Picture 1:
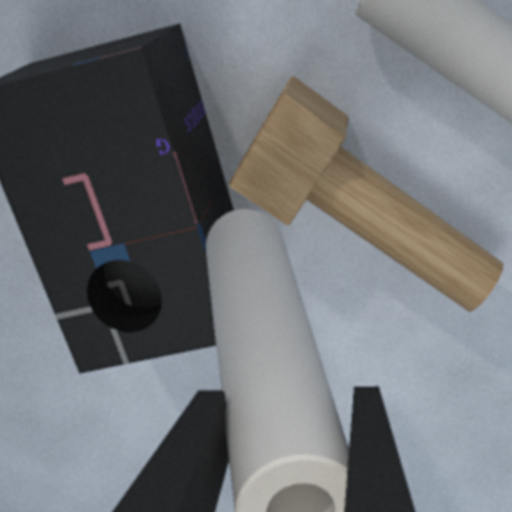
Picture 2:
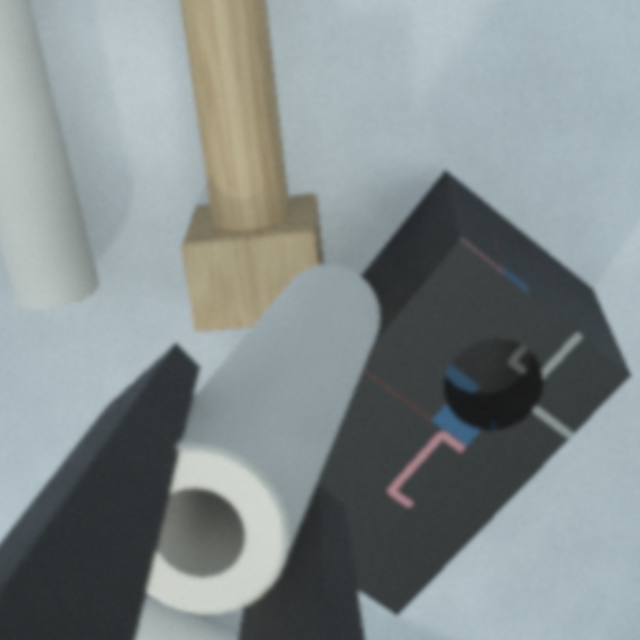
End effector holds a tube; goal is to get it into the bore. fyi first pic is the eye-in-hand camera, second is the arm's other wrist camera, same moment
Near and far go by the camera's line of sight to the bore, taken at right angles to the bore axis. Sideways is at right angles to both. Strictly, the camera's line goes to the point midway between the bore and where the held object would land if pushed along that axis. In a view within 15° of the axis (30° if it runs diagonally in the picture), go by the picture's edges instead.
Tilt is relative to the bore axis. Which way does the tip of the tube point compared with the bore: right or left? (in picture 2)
Right
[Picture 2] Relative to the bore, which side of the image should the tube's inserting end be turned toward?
Left
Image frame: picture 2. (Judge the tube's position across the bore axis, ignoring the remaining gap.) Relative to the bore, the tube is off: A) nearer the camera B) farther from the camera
A
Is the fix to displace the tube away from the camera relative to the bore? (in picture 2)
Yes
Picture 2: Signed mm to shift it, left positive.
-26.7 mm
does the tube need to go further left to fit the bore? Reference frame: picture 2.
no
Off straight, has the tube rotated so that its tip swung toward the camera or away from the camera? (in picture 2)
Away from the camera
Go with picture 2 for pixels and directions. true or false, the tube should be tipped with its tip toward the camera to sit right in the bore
true
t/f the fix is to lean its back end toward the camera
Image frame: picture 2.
false
